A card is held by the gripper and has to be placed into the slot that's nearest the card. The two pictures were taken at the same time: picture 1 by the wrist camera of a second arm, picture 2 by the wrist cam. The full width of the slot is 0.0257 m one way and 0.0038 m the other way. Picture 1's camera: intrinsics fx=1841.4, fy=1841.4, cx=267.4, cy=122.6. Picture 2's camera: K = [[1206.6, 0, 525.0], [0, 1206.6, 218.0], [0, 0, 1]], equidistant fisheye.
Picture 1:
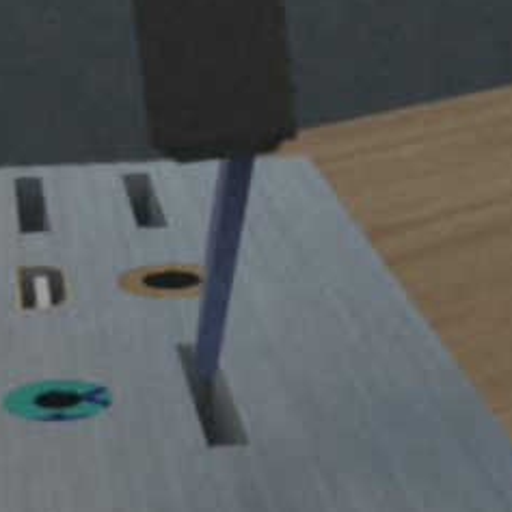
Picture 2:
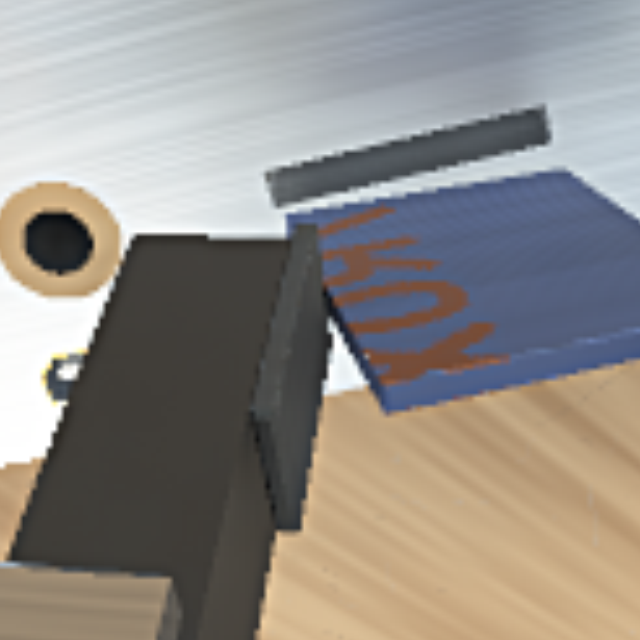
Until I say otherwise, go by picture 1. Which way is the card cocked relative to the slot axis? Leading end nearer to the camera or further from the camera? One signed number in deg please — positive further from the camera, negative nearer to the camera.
+12

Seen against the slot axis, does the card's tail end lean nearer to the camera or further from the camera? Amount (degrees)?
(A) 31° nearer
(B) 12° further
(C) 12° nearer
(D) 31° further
C

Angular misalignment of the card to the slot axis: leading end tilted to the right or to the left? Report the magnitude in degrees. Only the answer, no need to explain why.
Left, 9°

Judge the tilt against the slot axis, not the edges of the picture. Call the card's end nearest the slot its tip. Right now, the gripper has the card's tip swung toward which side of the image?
Left

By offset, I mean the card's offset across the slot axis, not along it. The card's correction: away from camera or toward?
Away from the camera.

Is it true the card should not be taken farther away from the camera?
No

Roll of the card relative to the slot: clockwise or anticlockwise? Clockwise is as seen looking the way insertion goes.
Clockwise

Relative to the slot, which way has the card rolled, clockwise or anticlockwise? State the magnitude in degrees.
Clockwise, 9°

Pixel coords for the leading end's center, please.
(210, 305)

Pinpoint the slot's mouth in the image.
(210, 391)

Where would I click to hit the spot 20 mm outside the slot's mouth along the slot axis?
(209, 189)

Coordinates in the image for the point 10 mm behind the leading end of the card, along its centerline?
(227, 212)

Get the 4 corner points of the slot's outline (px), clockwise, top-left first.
(175, 345), (212, 343), (250, 444), (207, 447)

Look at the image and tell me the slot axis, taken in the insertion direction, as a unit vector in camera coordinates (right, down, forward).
[0.00, 0.97, 0.24]

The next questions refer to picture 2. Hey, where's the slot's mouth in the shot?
(408, 157)

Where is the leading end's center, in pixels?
(428, 201)

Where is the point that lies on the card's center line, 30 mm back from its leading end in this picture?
(568, 345)

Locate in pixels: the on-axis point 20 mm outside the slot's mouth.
(428, 272)

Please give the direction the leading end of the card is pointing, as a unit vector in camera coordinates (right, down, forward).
[-0.35, -0.30, 0.89]

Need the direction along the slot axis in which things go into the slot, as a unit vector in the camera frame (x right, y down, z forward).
[-0.16, -0.47, 0.87]

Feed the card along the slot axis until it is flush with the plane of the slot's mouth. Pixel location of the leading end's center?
(419, 154)

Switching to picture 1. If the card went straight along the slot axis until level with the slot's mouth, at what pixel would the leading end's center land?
(211, 395)

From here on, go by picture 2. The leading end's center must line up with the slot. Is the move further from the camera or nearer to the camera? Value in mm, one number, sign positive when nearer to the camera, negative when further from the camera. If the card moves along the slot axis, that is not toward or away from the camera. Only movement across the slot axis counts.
0.0
